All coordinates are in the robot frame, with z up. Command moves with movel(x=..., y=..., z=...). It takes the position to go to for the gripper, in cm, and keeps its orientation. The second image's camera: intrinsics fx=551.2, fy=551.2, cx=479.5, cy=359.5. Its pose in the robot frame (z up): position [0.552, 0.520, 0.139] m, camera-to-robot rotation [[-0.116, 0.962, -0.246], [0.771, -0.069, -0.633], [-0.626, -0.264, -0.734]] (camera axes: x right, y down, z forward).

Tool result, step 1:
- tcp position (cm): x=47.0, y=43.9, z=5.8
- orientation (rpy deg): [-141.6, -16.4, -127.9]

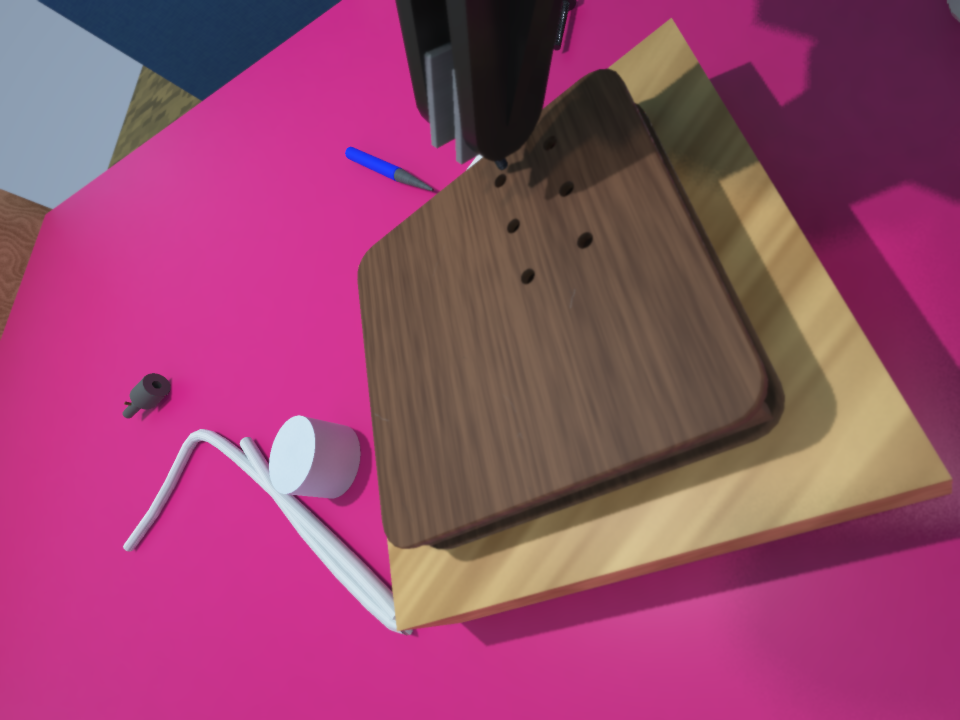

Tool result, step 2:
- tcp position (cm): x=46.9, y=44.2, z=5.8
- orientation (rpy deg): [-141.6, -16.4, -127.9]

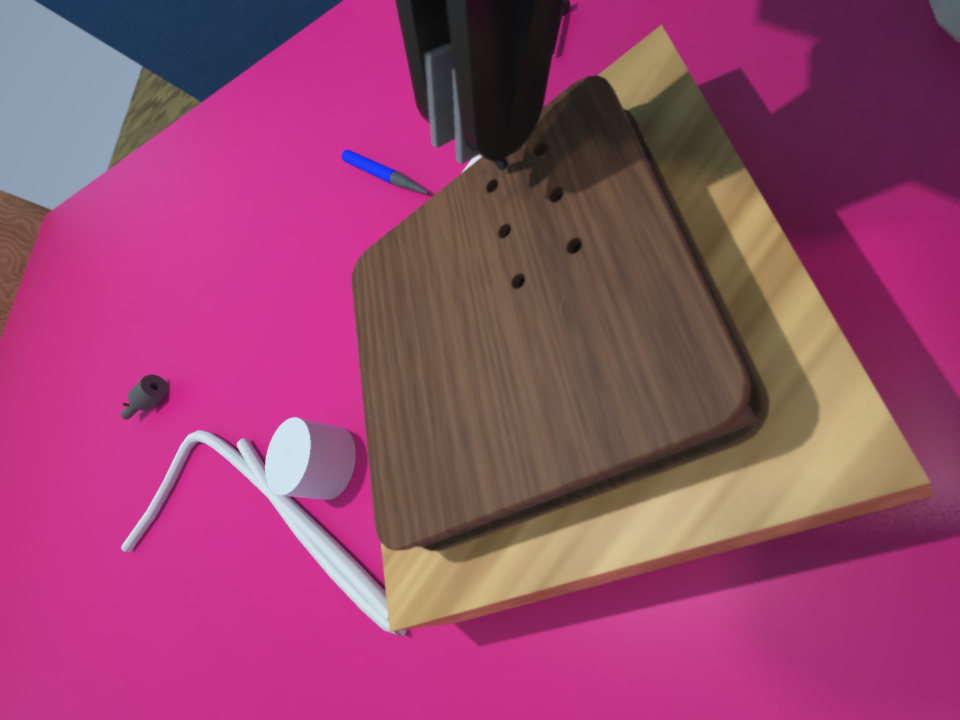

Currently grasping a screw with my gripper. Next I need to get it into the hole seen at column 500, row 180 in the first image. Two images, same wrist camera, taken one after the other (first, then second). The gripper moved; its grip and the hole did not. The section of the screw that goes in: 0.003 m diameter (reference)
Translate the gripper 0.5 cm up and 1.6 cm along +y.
movel(x=46.9, y=45.8, z=6.3)
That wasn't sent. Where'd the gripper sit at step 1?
x=47.0, y=43.9, z=5.8
